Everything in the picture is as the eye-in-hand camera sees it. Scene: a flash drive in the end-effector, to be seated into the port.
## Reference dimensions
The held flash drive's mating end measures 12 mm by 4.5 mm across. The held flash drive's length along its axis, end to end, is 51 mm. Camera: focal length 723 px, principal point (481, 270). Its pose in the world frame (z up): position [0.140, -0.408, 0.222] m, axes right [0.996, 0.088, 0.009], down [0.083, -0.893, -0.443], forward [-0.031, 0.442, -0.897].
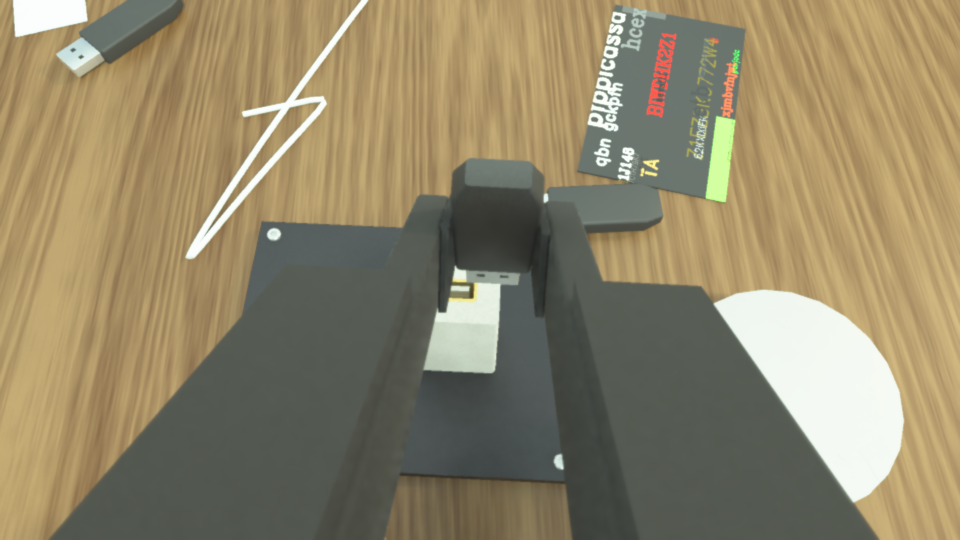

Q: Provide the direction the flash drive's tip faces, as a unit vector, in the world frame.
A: [-0.01, 0.12, -0.99]

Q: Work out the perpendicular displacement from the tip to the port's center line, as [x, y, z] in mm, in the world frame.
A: [-11.1, 7.0, 0.0]

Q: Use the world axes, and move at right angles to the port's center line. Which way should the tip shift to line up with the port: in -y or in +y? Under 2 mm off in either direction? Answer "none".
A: +y

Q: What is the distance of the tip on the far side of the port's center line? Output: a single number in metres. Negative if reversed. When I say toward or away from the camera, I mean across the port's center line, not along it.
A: -0.0081

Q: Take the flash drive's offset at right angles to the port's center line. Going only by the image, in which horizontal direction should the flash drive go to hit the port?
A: Leftward

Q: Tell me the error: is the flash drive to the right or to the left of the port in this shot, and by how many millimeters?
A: To the right, 10.3 millimeters

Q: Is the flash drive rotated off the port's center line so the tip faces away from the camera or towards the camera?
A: Away

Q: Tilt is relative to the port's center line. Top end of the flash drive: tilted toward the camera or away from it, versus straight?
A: Toward

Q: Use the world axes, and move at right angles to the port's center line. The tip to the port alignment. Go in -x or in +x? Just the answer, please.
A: -x
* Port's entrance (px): (451, 289)
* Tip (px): (492, 274)
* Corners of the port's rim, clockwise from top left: (428, 280), (474, 282), (473, 299), (427, 297)
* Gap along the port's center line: 0.0256 m
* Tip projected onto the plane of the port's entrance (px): (490, 317)
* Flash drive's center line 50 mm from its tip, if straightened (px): (498, 146)
